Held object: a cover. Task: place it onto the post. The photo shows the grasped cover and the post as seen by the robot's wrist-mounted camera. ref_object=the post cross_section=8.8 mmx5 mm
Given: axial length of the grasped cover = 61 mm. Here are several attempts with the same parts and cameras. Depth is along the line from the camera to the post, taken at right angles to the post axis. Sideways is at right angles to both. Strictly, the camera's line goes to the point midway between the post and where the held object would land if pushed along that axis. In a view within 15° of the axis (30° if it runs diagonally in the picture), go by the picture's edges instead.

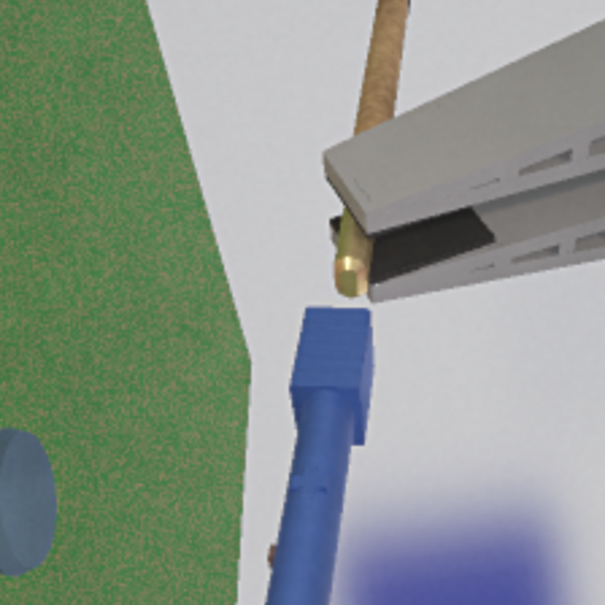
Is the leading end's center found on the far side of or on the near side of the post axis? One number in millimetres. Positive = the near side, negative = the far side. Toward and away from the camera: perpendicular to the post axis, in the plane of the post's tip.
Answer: -0.2
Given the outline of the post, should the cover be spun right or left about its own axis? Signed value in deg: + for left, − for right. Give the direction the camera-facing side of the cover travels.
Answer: 0.0
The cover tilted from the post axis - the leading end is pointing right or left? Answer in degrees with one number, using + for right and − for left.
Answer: +0.2
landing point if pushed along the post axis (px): (349, 284)
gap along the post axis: 10.8 mm

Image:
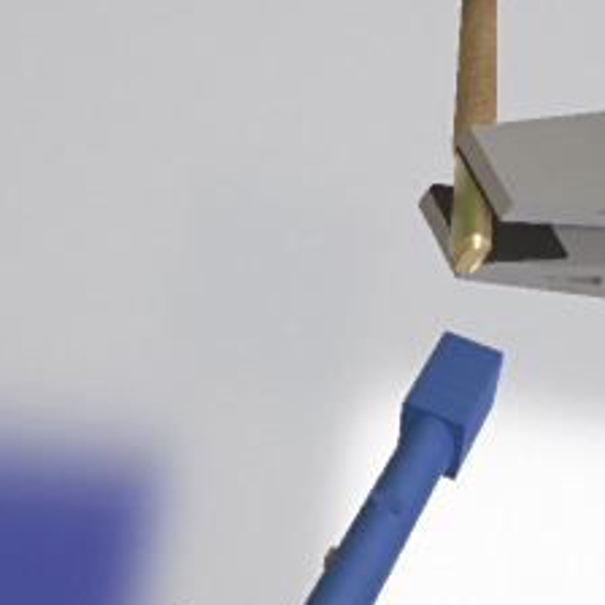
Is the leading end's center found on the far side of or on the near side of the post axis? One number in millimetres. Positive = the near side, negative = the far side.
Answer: -1.5
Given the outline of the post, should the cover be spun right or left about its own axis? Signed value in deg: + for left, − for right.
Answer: -21.6
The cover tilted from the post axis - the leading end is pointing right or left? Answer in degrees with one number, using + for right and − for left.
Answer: +20.6
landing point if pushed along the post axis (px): (473, 266)
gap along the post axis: 21.6 mm

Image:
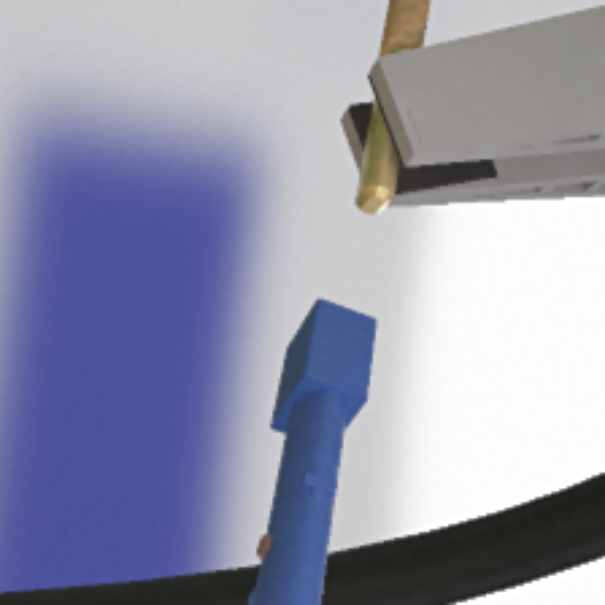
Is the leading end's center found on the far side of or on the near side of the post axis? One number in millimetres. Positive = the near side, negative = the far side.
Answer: +2.6
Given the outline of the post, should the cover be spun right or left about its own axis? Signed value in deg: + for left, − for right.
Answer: +2.1
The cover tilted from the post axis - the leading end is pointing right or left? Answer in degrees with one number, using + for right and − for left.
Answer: -1.1
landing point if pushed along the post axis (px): (357, 194)
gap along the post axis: 23.8 mm

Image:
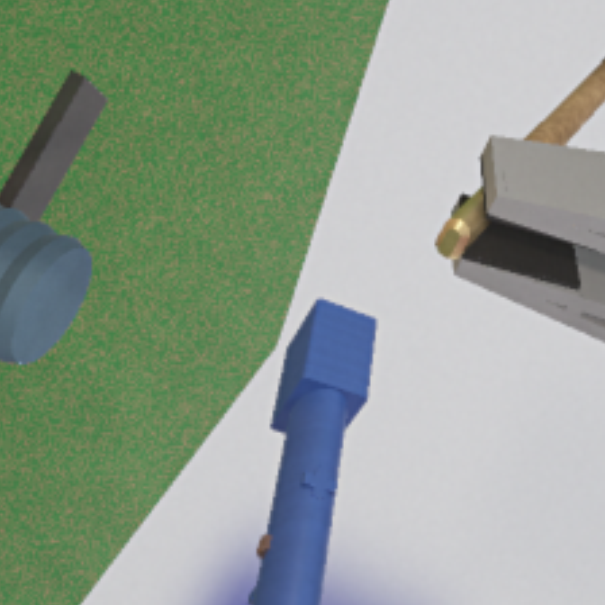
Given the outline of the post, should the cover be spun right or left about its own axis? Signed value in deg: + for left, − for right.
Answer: +6.2
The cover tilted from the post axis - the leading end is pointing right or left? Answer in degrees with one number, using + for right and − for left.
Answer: -26.0
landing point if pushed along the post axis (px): (428, 236)
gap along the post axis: 31.3 mm

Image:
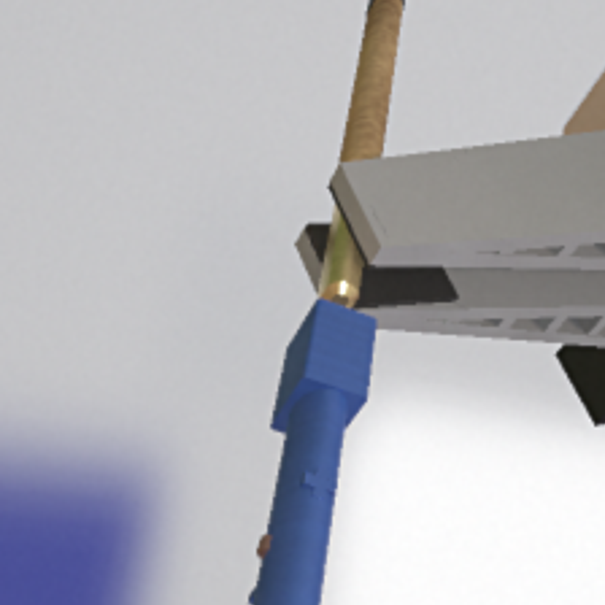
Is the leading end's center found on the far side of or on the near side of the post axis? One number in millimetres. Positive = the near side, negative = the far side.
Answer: 0.0
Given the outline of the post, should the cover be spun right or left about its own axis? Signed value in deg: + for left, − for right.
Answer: 0.0
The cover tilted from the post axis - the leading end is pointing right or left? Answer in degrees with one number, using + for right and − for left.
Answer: 0.0
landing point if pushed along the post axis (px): (335, 307)
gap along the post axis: 5.3 mm

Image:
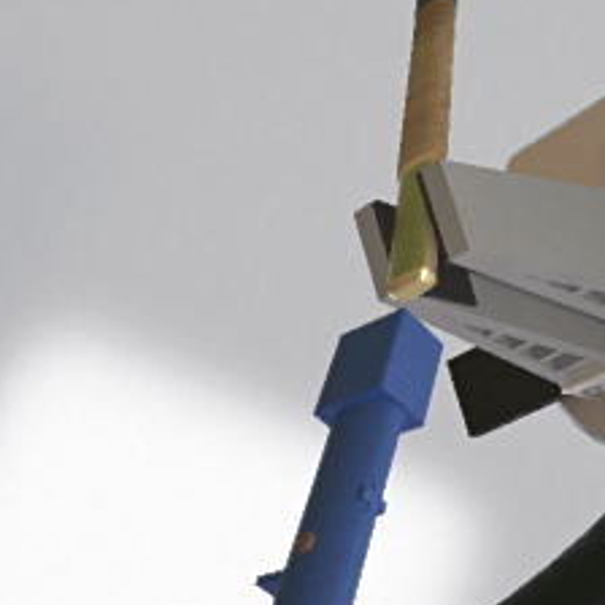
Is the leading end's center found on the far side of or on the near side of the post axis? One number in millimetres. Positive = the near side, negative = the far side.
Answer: +3.6
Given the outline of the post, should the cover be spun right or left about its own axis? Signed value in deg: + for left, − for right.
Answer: +0.3
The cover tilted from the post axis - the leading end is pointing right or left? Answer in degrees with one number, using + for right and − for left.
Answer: +8.3
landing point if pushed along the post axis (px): (399, 273)
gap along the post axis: 13.9 mm
